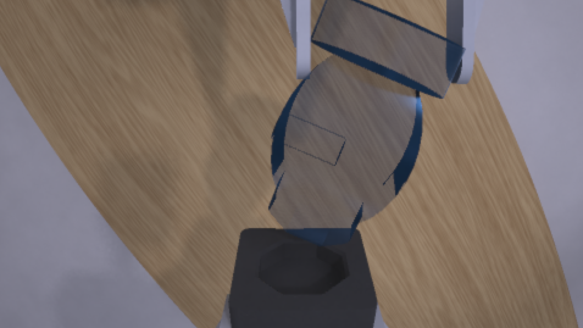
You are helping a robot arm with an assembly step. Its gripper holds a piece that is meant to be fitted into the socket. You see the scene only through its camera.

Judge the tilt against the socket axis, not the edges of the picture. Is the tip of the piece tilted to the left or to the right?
The tip is tilted to the left.

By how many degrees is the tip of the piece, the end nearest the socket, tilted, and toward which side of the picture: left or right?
20° to the left

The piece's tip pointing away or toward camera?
toward

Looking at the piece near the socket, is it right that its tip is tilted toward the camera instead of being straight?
Yes

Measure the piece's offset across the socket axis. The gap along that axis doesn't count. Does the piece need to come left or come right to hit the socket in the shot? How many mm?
Left, 2 mm

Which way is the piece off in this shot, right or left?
It's off to the right.

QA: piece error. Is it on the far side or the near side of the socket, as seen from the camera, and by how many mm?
Far side, 5 mm

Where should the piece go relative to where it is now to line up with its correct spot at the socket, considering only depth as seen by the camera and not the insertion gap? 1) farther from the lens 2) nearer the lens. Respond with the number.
2
